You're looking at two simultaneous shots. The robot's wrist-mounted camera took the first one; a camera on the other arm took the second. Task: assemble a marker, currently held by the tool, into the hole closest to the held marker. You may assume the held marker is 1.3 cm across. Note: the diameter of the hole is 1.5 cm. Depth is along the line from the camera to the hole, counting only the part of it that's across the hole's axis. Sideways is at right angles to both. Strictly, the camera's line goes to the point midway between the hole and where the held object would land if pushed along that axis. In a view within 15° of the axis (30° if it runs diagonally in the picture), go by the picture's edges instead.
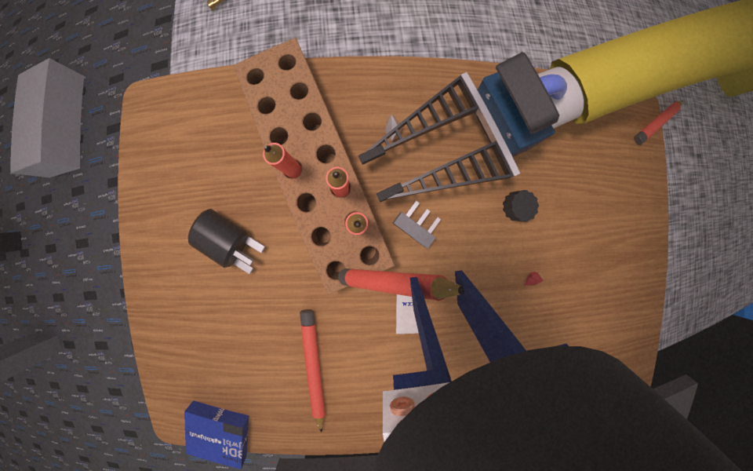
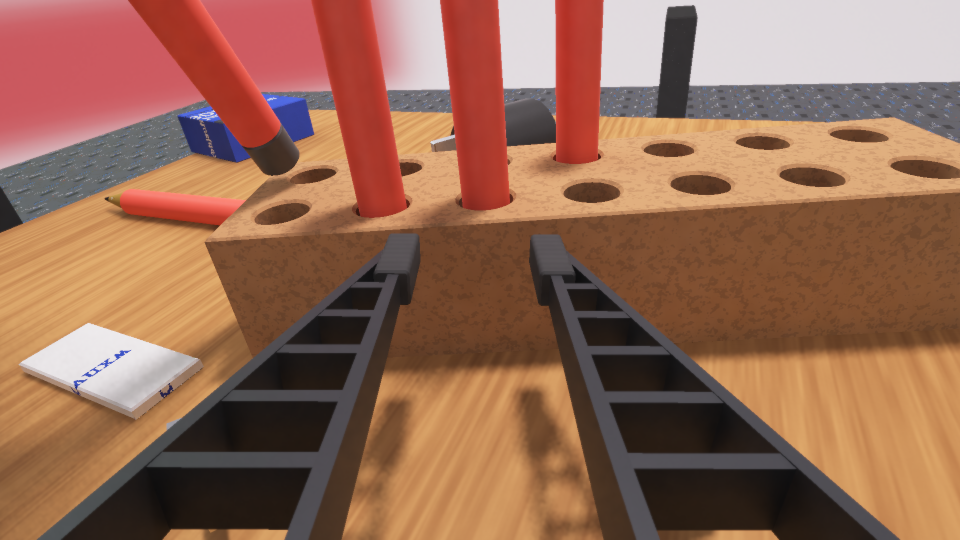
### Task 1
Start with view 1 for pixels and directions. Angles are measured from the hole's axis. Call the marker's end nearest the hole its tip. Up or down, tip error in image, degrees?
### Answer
Down 5°

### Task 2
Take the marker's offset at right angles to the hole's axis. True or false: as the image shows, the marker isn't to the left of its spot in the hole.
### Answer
True

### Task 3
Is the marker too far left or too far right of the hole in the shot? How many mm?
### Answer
Right, 8 mm

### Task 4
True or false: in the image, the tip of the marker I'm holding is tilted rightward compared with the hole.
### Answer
False

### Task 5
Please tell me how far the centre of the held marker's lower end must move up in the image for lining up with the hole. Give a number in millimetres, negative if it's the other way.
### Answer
4

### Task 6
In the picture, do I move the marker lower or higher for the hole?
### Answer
Move it higher in the picture.
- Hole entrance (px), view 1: (335, 270)
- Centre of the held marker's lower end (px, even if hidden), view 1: (345, 277)
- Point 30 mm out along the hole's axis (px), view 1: (334, 277)
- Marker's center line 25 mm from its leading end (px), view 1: (361, 278)
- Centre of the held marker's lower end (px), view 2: (281, 162)
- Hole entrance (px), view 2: (312, 174)
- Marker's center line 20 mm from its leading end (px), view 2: (245, 112)
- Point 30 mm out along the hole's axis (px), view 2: (286, 78)
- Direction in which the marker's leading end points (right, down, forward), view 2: [0.17, 0.52, 0.84]
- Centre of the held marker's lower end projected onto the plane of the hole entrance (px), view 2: (287, 181)
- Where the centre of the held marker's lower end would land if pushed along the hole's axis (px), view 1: (345, 275)

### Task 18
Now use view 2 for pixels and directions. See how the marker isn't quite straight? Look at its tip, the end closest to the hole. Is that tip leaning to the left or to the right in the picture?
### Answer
Right

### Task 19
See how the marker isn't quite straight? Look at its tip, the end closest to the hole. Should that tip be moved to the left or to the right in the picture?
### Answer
Left
